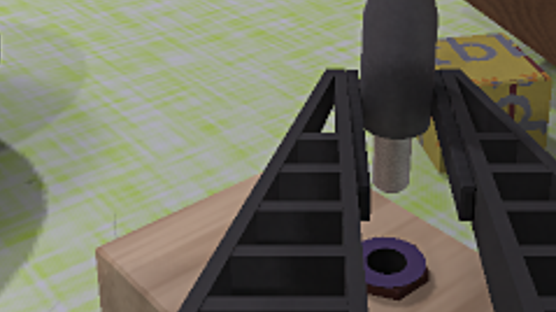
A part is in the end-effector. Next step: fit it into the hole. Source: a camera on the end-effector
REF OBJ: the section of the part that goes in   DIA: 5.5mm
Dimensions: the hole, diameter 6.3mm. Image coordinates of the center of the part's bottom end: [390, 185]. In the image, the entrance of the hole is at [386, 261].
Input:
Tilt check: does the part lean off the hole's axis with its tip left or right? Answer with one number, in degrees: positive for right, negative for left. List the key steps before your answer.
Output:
Tip at [390, 185]
20 mm back along its center line: [397, 63]
If it were straight, that would be at [394, 61]
The difference has a component of 3.5 px right
At about 7.24 px/mm, that's 3.5 / 7.24 = 0.5 mm
Its rear end leans asin(0.5 / 20) = 1° that way, so its tip points left
Final answer: -1
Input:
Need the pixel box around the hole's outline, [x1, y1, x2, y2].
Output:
[366, 248, 407, 274]
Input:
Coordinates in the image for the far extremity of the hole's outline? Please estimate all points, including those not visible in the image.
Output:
[386, 248]
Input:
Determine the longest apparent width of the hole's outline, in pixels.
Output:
41
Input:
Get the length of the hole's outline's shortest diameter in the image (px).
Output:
26
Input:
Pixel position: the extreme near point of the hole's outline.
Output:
[386, 274]
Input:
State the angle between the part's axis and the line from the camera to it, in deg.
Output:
56
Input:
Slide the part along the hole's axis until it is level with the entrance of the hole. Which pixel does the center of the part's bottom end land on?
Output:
[387, 264]
